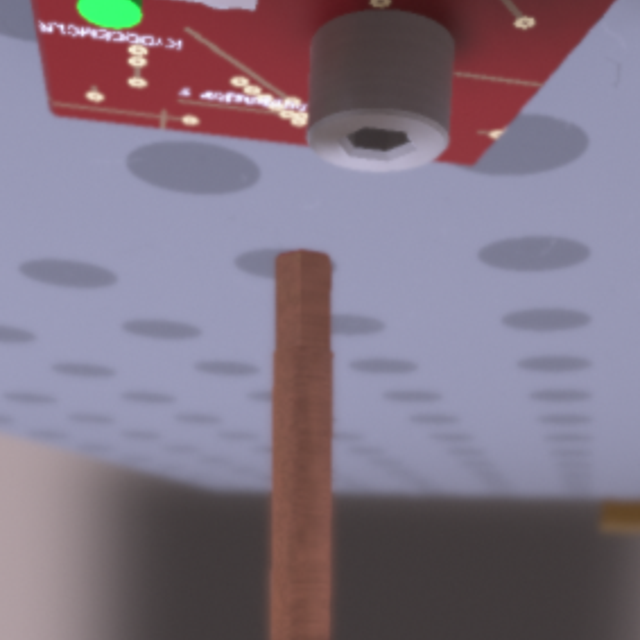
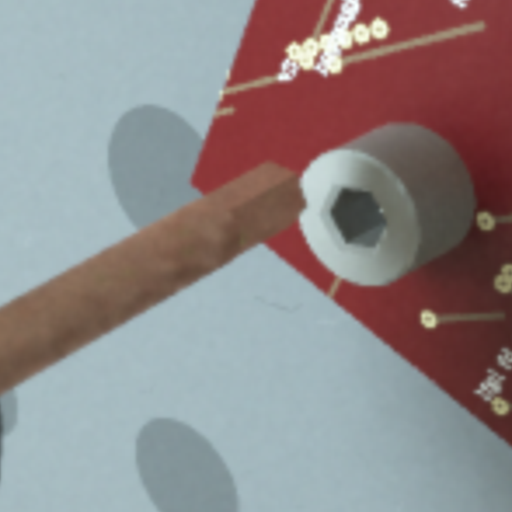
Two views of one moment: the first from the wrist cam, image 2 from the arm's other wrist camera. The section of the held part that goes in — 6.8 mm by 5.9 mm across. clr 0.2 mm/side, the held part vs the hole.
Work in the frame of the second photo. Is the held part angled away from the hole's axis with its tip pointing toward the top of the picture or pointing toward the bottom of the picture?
up
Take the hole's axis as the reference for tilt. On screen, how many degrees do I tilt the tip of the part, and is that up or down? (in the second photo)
2.4°, down
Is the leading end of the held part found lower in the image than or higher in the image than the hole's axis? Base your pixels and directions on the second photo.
higher
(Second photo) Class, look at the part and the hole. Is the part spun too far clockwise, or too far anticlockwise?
clockwise
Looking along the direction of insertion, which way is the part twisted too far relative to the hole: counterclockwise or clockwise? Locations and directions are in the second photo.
clockwise
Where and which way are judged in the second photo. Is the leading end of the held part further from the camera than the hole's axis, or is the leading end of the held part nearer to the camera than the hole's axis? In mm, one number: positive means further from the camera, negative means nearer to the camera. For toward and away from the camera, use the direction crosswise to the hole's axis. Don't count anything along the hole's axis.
-4.6
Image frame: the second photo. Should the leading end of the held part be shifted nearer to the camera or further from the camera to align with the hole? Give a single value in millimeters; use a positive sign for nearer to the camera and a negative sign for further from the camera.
-4.6
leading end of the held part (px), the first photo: [304, 257]
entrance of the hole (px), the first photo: [377, 144]
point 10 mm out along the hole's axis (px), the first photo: [371, 245]
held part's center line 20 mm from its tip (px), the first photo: [302, 447]
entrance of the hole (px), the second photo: [353, 220]
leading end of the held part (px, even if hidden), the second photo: [282, 191]
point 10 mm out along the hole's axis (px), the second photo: [287, 254]
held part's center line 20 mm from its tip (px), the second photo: [137, 273]
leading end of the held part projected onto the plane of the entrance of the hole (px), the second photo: [357, 154]
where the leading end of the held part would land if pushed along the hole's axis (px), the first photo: [308, 147]
